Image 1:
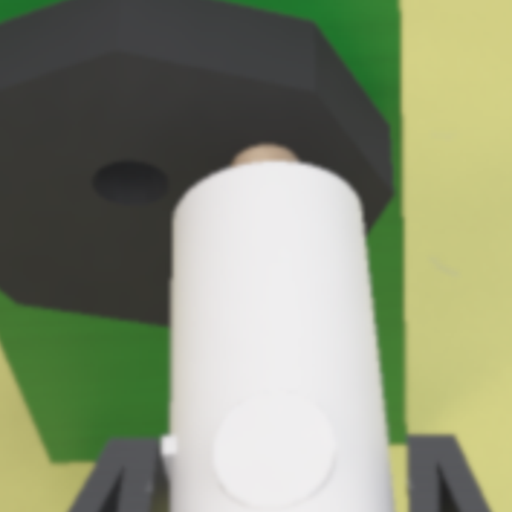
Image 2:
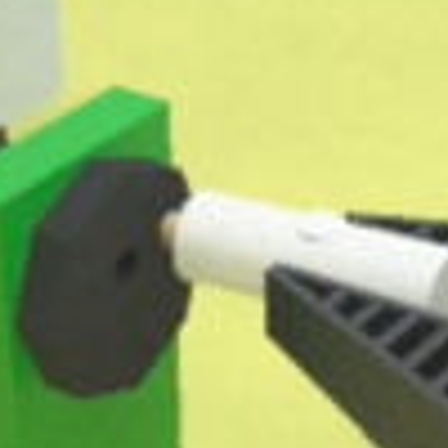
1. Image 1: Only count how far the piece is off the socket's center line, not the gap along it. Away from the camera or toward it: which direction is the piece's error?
Toward the camera.
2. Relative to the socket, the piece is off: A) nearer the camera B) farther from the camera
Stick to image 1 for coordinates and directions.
A
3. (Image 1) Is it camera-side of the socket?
Yes.
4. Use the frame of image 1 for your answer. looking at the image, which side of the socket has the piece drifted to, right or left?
right
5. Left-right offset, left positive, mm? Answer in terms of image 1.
-10 mm
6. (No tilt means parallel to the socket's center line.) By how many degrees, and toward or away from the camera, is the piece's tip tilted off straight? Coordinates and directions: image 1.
3 degrees, away from the camera.
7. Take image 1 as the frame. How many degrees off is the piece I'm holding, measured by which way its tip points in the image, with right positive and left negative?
-3°
